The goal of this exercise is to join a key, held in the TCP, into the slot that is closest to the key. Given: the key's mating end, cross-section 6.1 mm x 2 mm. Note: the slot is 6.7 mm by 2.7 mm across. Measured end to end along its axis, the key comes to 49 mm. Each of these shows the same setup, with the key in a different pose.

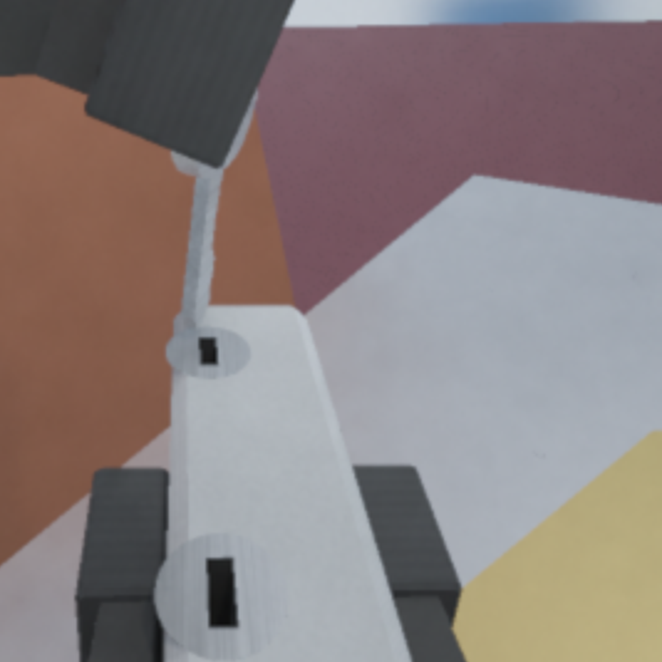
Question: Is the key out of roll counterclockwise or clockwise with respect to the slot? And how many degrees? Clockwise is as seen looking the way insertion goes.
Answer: clockwise, 23 degrees

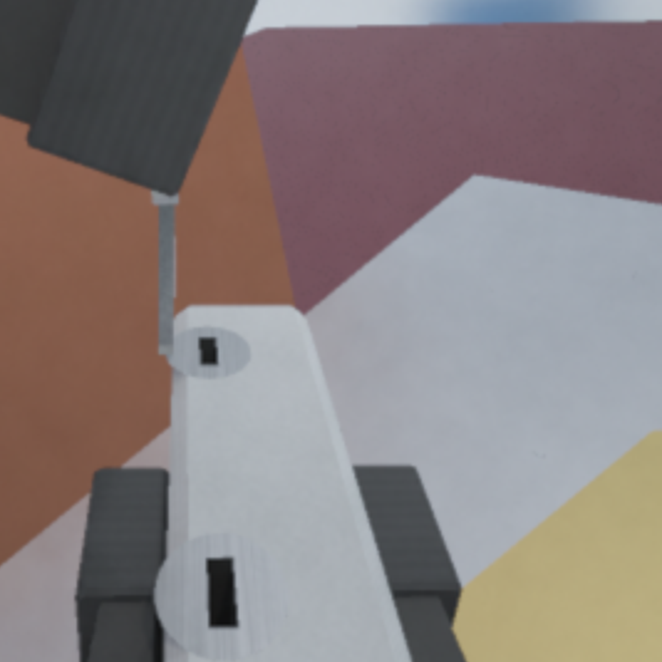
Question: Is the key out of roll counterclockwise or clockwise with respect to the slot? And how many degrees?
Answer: 0 degrees

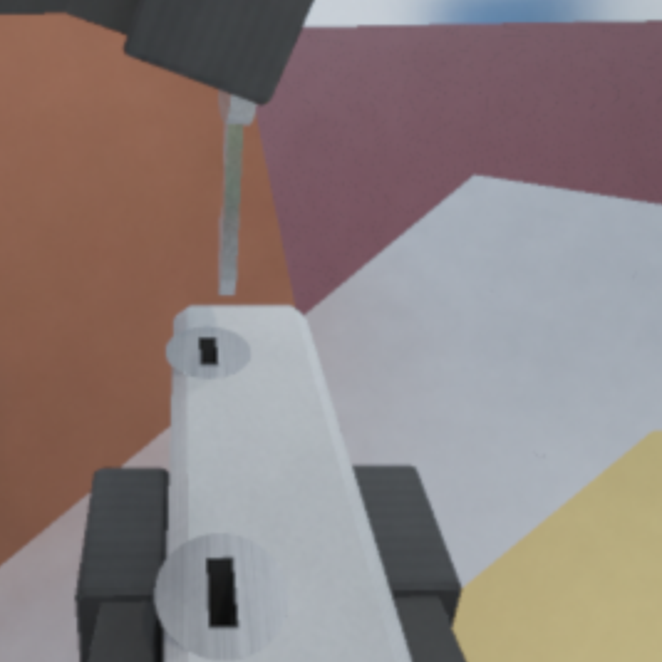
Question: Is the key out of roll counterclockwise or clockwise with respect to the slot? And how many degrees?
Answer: counterclockwise, 1 degree

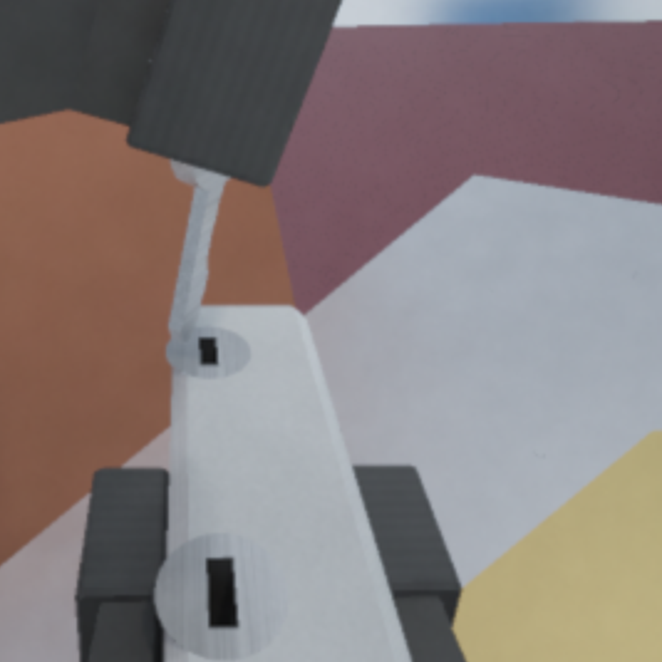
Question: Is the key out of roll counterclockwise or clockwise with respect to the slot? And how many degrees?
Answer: clockwise, 27 degrees

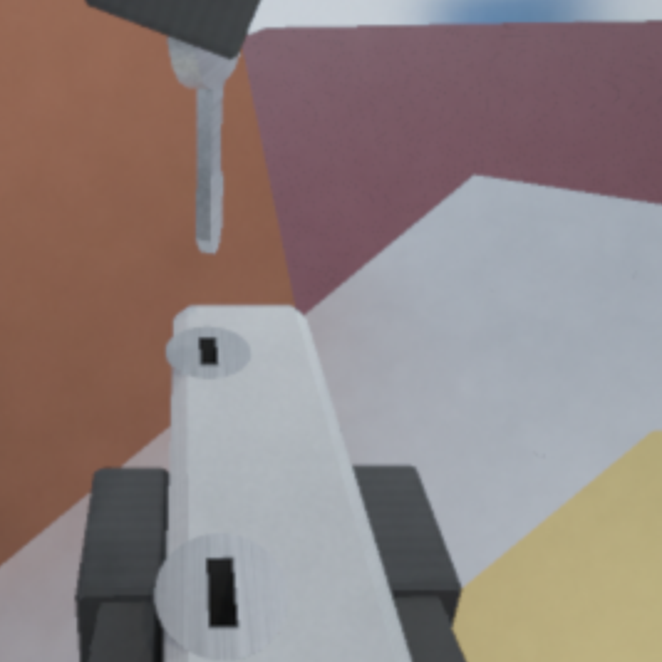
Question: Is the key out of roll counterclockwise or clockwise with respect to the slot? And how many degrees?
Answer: clockwise, 19 degrees

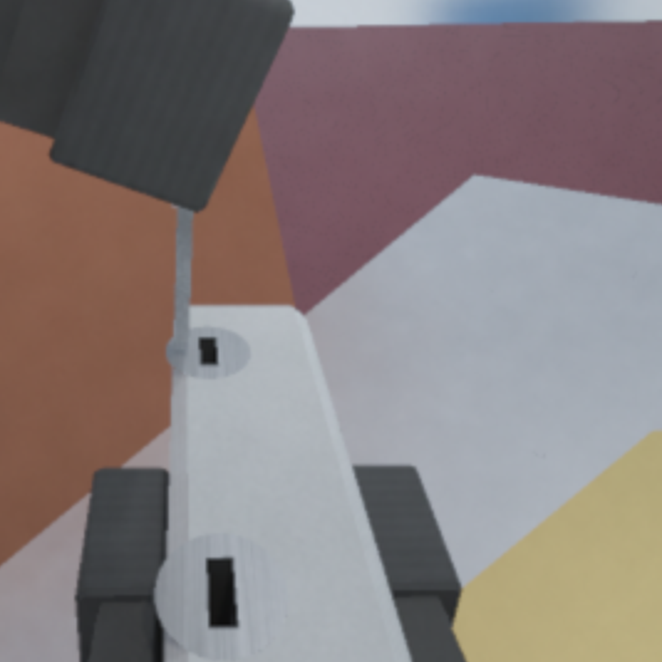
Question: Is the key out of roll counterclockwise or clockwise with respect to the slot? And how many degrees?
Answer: 0 degrees

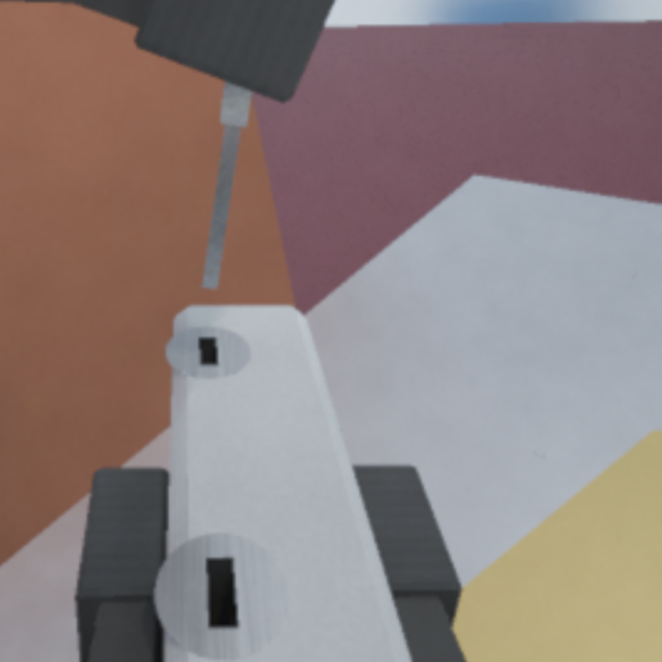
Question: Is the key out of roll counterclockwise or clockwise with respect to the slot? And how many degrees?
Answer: clockwise, 7 degrees

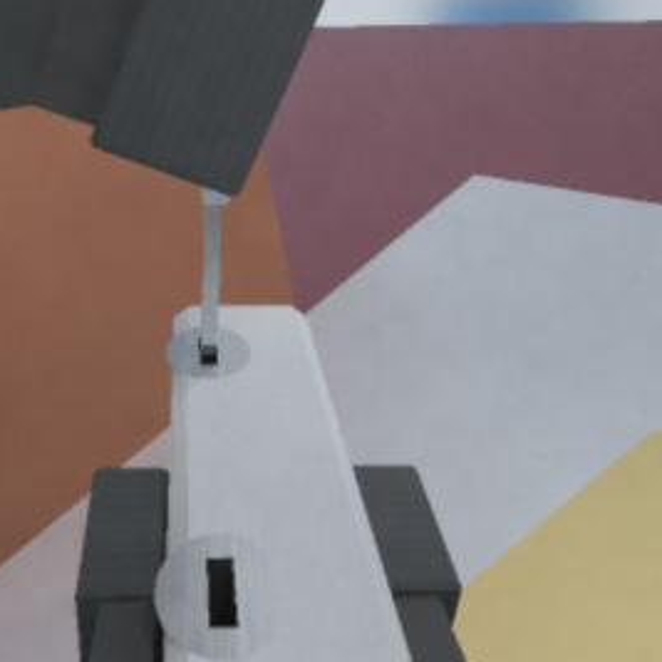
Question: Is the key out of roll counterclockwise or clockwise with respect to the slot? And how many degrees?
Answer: 0 degrees
